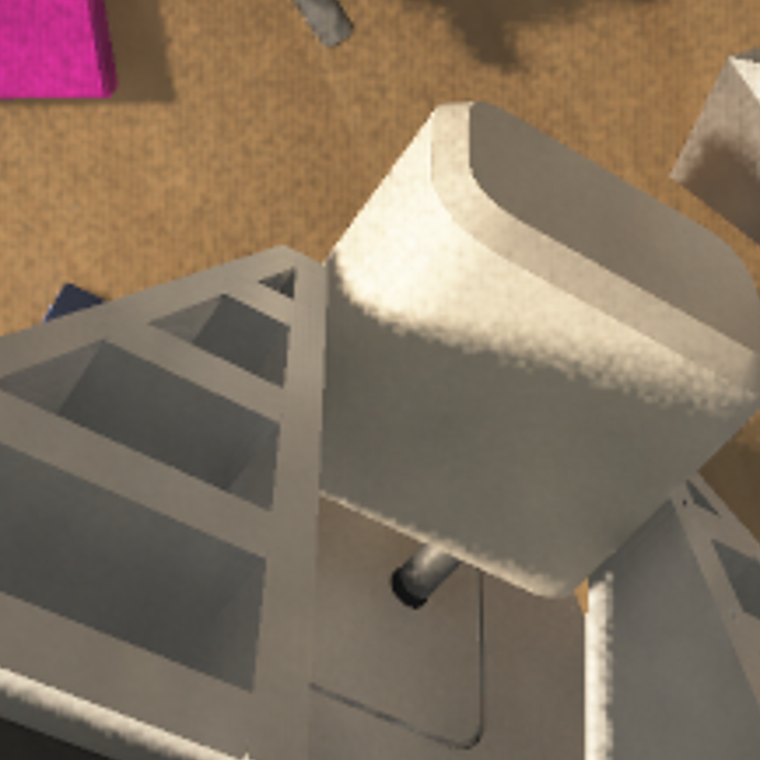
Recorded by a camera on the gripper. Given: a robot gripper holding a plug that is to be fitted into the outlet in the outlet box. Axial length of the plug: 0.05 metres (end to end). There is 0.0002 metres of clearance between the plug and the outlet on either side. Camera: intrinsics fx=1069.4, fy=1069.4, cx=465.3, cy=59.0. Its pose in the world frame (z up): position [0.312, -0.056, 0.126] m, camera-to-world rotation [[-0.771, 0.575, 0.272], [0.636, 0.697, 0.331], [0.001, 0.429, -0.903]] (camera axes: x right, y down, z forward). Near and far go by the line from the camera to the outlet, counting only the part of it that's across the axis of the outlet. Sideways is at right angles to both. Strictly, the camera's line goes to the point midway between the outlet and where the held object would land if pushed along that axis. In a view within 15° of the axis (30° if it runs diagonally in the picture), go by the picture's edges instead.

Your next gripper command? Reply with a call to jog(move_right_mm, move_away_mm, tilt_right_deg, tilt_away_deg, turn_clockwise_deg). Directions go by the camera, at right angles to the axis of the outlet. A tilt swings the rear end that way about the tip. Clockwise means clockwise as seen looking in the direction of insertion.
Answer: jog(-0.1, -0.1, 0, 0, 0)

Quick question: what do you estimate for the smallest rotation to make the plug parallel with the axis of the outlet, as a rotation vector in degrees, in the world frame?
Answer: [0, 0, 0]

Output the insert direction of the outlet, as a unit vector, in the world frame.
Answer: [0.96, 0.29, 0.00]

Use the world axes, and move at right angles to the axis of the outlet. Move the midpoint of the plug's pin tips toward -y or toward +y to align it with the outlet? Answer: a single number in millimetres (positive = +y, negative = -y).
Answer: 0

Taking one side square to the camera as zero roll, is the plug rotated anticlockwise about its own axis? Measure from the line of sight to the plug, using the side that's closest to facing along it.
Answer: yes

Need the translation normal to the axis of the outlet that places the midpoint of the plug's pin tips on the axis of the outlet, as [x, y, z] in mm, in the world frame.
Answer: [0.0, -0.1, 0.0]

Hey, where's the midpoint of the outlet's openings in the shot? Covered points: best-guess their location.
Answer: x=335, y=554

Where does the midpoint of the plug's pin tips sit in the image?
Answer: x=340, y=548

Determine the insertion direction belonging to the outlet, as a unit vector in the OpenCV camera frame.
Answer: [-0.55, 0.75, 0.36]

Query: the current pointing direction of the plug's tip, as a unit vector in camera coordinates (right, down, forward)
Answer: [-0.55, 0.75, 0.36]

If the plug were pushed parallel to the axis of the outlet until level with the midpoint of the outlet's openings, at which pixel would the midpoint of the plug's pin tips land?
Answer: x=336, y=554

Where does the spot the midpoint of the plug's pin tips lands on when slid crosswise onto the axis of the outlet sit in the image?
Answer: x=340, y=548

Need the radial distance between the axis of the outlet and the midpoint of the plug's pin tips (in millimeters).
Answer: 0
